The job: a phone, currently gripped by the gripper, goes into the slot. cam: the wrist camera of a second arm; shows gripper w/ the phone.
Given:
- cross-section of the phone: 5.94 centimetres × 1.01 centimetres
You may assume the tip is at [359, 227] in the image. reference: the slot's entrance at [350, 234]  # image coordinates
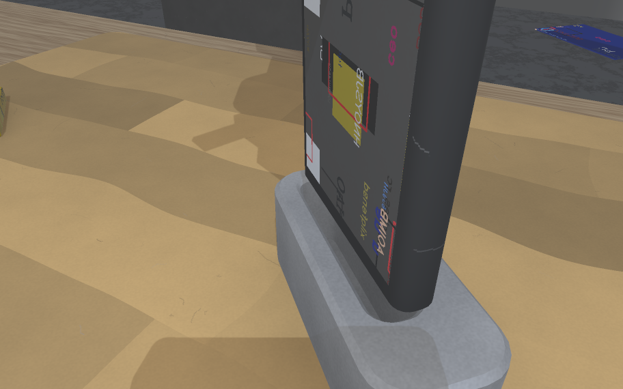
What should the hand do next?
Tilt the phone's tail end 3° away from the camera, pivoting on its tip. Roll it 3° clockwise, as seen from its tail end. Move the phone 2.0 mm left and 4.7 mm away from the camera. Then push it straight in.
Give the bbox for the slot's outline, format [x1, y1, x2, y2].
[296, 174, 427, 323]
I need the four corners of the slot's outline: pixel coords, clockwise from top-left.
[296, 180], [333, 174], [427, 309], [376, 323]
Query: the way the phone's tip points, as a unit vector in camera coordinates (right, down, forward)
[-0.01, 0.80, 0.60]
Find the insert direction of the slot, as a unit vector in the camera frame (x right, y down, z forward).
[-0.02, 0.83, 0.56]
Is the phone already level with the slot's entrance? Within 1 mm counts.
No
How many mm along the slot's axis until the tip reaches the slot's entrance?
6.2 mm
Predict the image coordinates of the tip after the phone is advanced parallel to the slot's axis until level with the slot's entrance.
[357, 245]
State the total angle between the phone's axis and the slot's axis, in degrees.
3
